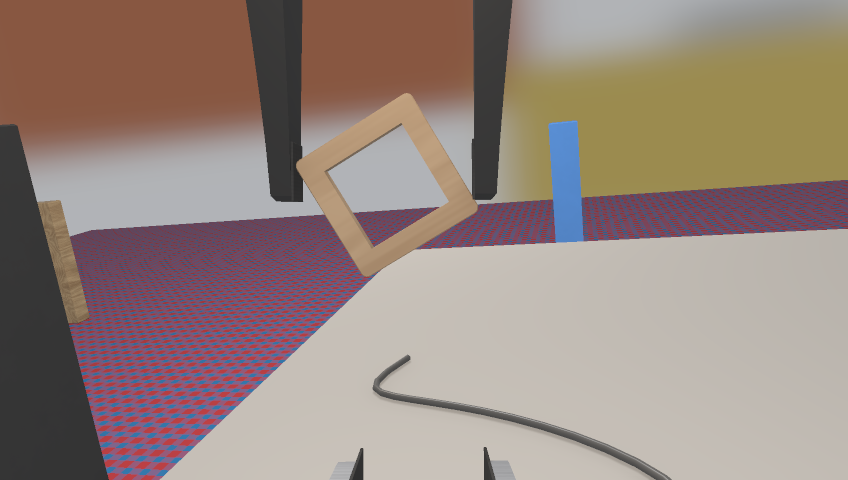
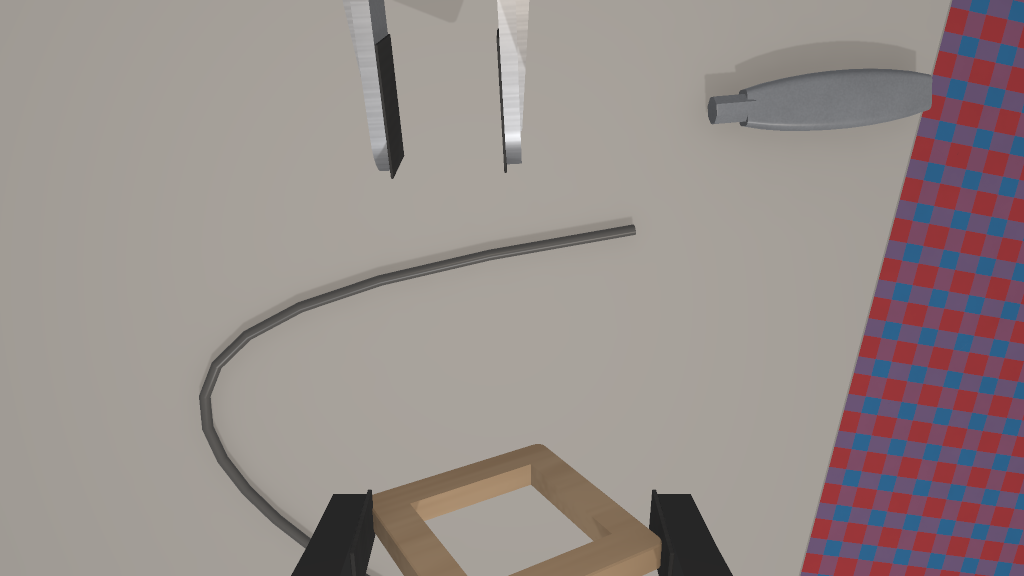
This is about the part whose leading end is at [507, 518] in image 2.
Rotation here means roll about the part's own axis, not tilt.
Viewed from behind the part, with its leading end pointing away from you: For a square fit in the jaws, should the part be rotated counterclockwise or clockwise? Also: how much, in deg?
counterclockwise, 31 degrees
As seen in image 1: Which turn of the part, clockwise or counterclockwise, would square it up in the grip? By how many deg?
clockwise, 31 degrees
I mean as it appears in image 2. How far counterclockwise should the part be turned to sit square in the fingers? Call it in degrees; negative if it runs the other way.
-31
